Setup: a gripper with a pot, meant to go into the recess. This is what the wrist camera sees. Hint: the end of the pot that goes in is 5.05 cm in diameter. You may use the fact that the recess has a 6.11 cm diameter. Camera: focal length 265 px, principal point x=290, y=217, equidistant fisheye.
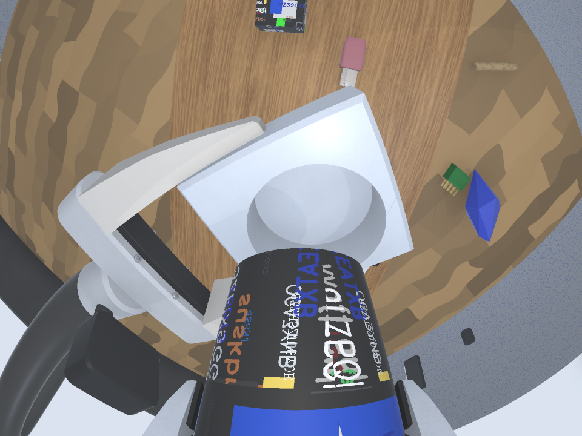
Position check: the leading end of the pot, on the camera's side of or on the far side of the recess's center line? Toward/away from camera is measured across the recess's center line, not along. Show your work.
Leading end at x=298, y=277, recess at x=317, y=229
Gap along the axis ≈ 18.9 mm
Pushed straight in, it lands at x=298, y=246
Its miss has a component of 15.7 px away from the camera
Scale that way ≈ 1.77 px/mm
Offset = 15.7 / 1.77 = 8.9 mm
Answer: Far side
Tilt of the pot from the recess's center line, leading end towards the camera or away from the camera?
Towards
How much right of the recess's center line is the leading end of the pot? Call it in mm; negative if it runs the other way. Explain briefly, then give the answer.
Leading end at x=298, y=277, recess at x=317, y=229
Gap along the axis ≈ 18.9 mm
Pushed straight in, it lands at x=298, y=246
Its miss has a component of 19.5 px left
Scale that way ≈ 2.27 px/mm
Offset = 19.5 / 2.27 = 8.6 mm
Answer: -8.6
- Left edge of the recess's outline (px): x=247, y=233
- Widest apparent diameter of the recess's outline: 140 px
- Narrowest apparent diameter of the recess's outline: 113 px
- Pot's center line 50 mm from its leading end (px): x=299, y=406
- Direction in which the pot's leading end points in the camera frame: [0.01, -0.83, 0.56]
